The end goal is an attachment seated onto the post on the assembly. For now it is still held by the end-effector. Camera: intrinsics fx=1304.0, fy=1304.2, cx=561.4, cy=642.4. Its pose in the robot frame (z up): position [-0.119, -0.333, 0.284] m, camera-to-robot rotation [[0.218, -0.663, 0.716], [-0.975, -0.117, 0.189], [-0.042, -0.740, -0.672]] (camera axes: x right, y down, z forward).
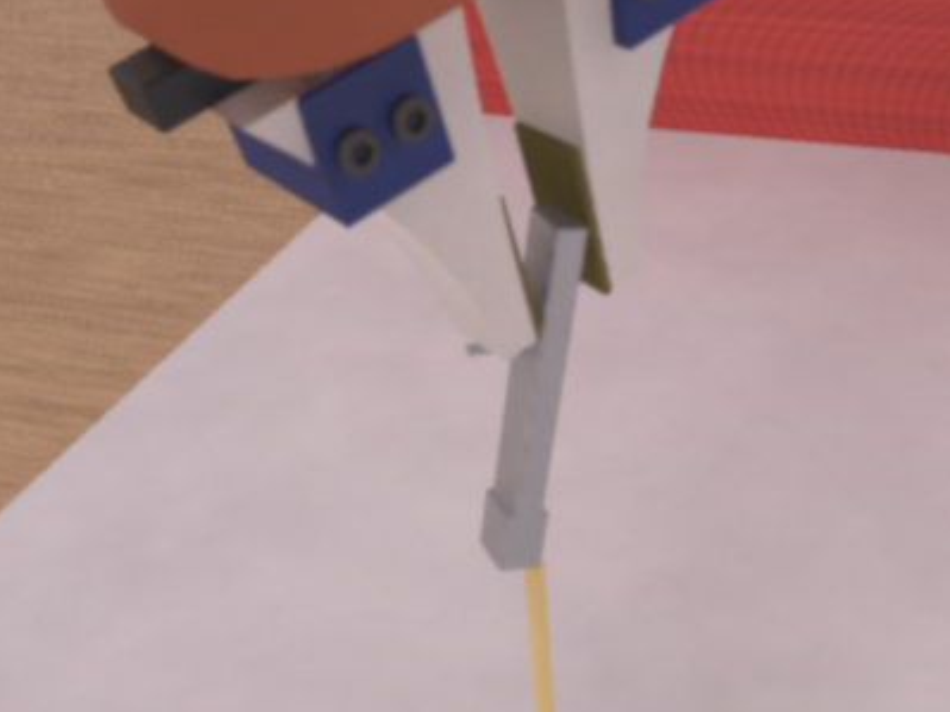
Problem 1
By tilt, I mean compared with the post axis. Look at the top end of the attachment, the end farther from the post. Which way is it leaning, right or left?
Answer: Right

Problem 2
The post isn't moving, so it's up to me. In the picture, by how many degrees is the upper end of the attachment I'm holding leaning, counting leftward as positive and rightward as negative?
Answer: -11°

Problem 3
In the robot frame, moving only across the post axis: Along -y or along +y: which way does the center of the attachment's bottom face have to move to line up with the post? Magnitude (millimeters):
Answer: -y, 3.3 mm

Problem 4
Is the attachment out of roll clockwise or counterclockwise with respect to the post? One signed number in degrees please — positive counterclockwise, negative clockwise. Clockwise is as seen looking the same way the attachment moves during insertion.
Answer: -15

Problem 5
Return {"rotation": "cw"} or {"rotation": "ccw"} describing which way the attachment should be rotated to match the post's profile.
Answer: {"rotation": "ccw"}

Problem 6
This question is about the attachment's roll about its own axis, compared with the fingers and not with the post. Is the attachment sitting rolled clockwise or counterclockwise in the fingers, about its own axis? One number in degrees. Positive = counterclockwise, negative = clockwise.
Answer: -15

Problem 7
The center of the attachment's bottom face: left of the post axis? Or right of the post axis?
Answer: Left

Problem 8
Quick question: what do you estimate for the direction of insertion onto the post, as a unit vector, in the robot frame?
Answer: [0.00, 0.00, -1.00]

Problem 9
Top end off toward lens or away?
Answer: away

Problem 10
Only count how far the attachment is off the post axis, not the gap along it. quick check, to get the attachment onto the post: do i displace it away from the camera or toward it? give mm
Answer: away from the camera, 2.0 mm

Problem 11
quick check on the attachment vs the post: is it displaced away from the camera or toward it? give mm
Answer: toward the camera, 2.0 mm

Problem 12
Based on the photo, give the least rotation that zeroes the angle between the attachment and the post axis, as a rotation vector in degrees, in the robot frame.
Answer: [-9, -10, 0]

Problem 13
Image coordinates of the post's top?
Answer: (533, 560)

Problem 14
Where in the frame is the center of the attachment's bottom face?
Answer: (509, 555)

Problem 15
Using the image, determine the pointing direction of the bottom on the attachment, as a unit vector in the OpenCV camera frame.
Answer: [-0.15, 0.82, 0.55]

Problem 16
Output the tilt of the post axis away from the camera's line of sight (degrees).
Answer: 51 deg

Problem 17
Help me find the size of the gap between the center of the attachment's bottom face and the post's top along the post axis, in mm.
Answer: 3.1 mm

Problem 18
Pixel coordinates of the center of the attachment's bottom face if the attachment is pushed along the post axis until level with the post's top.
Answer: (510, 569)

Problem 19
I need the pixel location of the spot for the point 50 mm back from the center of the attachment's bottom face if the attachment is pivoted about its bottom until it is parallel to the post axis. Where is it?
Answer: (485, 284)
